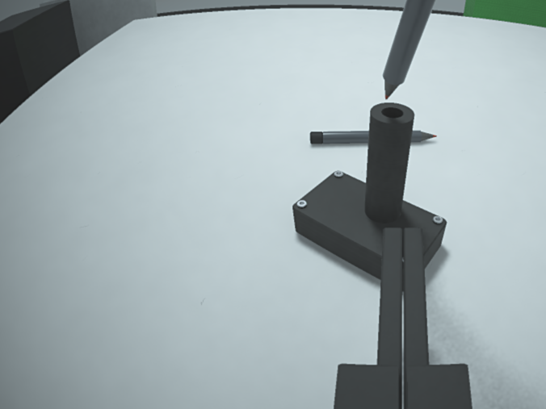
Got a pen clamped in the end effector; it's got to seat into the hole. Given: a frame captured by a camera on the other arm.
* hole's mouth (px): (392, 112)
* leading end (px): (386, 99)
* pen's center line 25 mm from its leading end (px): (399, 61)
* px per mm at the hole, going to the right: 2.0
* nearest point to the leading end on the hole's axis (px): (393, 99)
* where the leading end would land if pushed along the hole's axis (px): (385, 112)
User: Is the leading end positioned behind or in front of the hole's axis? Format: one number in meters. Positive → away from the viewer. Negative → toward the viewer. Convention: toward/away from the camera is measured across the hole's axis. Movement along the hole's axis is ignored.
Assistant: -0.0003
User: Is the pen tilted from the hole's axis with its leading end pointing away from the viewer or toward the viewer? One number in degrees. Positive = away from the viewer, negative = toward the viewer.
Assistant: 19
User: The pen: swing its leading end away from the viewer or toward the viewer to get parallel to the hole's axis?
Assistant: toward
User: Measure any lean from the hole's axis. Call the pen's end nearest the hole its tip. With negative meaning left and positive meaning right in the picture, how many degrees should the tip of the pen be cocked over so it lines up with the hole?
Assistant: 10°
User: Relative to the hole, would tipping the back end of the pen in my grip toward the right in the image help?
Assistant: No
